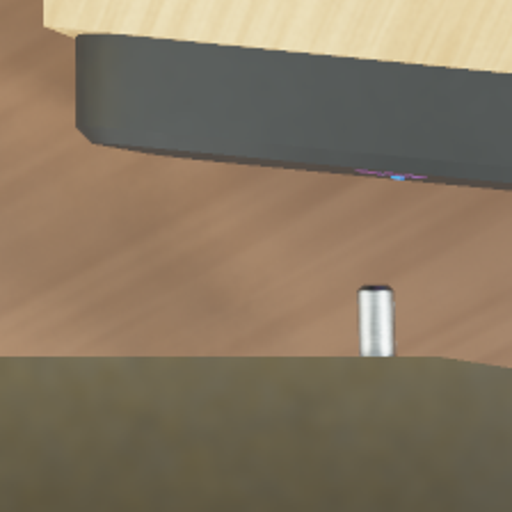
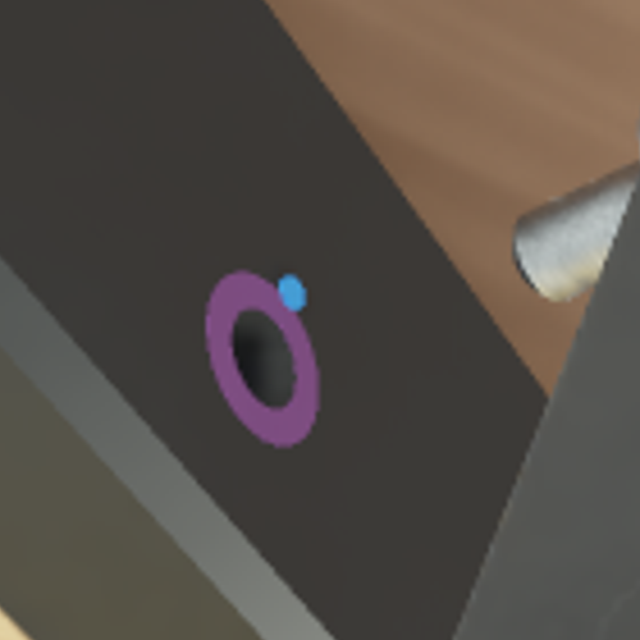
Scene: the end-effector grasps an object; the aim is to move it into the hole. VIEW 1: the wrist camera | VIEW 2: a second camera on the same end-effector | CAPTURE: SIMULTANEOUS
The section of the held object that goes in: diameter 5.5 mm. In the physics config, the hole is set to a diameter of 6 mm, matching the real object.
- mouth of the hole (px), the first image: [391, 174]
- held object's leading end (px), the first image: [375, 285]
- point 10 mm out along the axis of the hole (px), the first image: [387, 246]
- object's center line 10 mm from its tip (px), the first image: [377, 353]
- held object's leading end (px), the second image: [531, 262]
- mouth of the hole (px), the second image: [264, 358]
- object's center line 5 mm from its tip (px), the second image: [605, 228]
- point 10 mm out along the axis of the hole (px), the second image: [416, 303]
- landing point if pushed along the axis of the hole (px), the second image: [293, 348]
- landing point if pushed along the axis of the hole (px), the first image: [382, 174]

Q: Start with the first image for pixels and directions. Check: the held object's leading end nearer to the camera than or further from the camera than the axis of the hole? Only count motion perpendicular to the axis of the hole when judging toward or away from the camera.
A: further

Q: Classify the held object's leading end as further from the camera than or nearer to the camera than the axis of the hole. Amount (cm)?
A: further, 0.3 cm

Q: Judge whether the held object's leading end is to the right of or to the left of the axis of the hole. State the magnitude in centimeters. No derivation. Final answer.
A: left, 0.1 cm

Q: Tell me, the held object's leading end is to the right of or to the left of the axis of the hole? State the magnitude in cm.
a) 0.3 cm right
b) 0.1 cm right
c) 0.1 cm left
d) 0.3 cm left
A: c

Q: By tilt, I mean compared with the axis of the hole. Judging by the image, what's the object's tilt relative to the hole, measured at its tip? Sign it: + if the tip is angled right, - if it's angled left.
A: -5°

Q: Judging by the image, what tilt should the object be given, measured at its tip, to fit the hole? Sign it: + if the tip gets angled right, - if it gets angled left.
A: 5°
